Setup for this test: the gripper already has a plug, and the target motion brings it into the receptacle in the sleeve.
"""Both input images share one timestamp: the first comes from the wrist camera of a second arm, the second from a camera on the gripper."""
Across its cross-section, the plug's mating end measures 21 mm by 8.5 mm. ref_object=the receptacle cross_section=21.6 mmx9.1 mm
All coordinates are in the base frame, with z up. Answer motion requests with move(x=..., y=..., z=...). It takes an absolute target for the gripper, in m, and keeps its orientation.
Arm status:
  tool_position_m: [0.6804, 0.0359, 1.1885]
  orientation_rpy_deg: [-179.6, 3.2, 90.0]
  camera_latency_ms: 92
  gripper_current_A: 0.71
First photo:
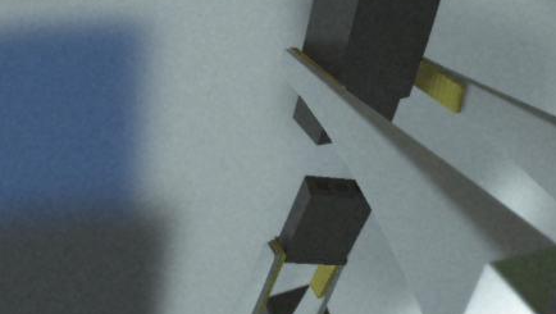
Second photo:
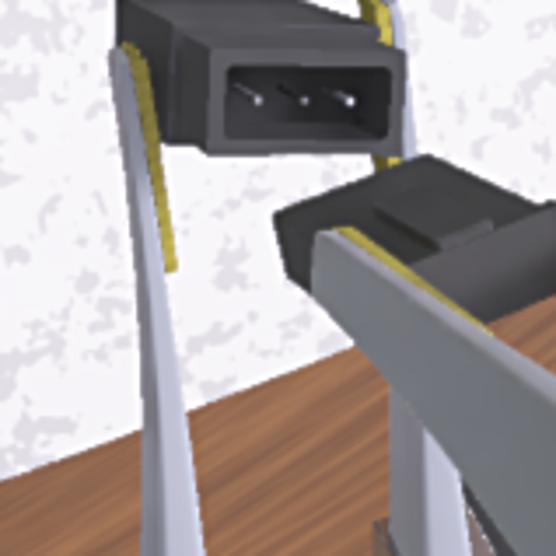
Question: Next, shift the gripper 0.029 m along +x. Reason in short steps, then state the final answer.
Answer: Now at [0.6804, 0.0359, 1.1885]
Move by [0.0290, 0.0000, 0.0000]
x: 0.6804 + 0.0290 = 0.7094
y: 0.0359 + 0.0000 = 0.0359
z: 1.1885 + 0.0000 = 1.1885
Final answer: move(x=0.7094, y=0.0359, z=1.1885)
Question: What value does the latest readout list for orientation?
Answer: [-179.6, 3.2, 90.0]
